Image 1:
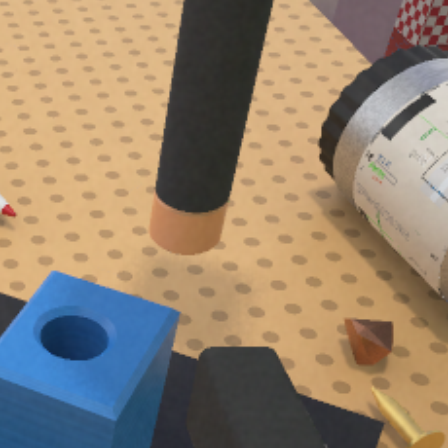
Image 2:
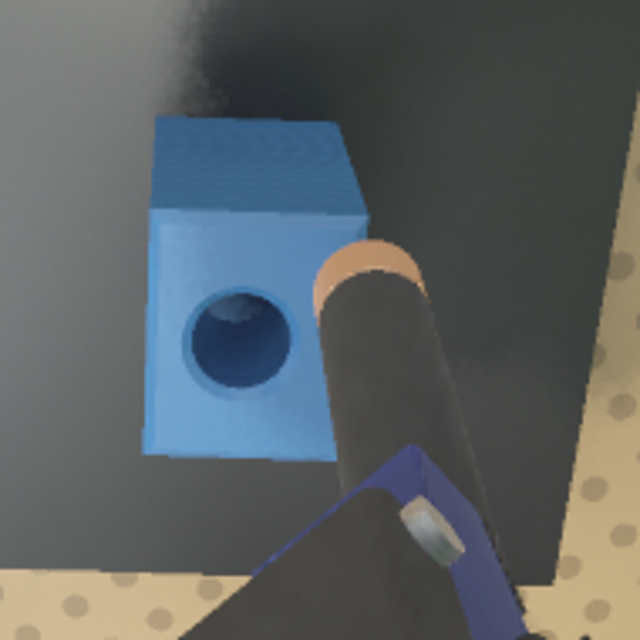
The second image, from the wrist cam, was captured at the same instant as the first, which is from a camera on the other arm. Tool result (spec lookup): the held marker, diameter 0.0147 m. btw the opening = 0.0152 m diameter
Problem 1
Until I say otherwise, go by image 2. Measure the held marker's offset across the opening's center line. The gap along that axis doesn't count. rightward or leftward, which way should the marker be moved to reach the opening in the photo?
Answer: leftward
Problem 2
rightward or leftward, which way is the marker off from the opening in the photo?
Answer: rightward
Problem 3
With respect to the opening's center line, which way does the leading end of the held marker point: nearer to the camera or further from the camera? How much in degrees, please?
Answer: nearer, 3.4°
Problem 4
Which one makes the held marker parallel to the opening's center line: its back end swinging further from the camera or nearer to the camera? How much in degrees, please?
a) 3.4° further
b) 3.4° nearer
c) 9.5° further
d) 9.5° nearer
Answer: b
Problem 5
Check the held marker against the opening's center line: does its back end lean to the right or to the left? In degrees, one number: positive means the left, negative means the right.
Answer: +1.2
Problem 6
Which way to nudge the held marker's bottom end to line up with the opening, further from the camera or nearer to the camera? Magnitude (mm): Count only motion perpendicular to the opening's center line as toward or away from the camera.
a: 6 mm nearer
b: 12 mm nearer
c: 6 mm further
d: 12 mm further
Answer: d
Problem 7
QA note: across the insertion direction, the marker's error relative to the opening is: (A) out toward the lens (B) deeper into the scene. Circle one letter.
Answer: A
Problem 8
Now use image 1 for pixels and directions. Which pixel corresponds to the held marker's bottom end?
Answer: (184, 235)
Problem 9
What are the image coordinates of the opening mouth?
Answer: (74, 332)
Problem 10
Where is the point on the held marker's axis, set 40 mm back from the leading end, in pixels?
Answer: (217, 57)
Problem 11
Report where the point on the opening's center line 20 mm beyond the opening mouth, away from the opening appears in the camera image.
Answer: (84, 258)
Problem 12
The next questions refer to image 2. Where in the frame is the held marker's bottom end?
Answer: (367, 289)
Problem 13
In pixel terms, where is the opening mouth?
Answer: (241, 345)
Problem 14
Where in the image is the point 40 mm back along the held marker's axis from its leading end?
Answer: (396, 423)
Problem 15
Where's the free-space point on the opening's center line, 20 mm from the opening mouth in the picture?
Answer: (245, 395)
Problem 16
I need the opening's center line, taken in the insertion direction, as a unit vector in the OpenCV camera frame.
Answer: [0.01, -0.51, 0.86]
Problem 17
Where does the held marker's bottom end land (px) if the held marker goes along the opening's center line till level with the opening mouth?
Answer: (353, 243)
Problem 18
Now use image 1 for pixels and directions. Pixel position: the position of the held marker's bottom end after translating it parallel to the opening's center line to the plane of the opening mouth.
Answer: (167, 312)
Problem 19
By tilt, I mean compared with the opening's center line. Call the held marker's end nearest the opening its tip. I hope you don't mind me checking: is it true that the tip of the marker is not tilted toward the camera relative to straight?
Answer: Yes
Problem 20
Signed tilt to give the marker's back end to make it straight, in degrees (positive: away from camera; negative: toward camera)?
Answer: +3.4°
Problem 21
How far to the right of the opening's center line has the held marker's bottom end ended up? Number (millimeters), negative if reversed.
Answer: +19
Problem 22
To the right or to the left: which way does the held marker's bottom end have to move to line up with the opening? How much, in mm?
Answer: left, 19 mm
